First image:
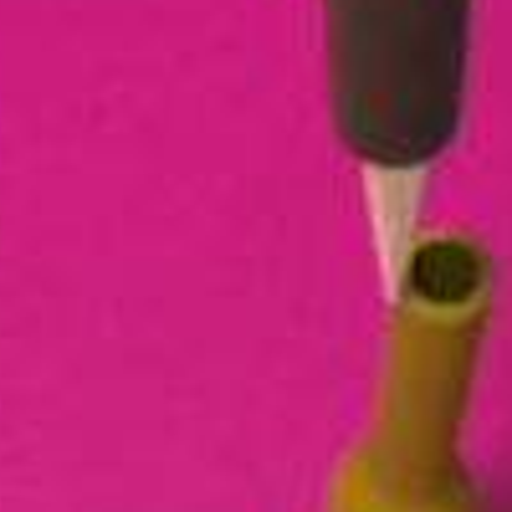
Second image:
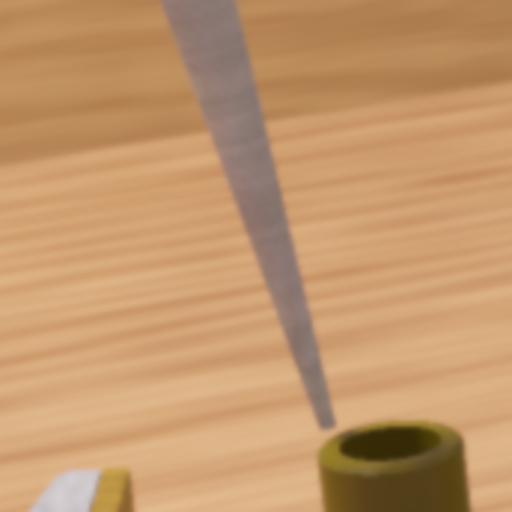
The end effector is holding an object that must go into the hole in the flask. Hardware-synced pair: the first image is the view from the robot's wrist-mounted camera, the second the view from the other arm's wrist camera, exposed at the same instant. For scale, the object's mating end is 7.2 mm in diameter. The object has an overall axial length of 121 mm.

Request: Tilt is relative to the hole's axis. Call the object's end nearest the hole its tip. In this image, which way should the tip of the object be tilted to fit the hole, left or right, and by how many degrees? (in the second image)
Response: Left, 10 degrees

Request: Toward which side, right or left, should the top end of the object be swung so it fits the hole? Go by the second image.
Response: right

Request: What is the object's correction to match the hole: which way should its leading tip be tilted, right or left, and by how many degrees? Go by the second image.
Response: Left, 10 degrees

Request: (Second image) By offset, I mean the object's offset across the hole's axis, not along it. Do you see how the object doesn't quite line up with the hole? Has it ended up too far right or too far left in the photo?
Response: It's ended up too far left.

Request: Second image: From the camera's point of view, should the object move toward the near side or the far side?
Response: Toward the near side.

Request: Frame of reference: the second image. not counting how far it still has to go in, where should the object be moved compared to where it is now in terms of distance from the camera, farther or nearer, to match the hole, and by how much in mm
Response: nearer, 5 mm
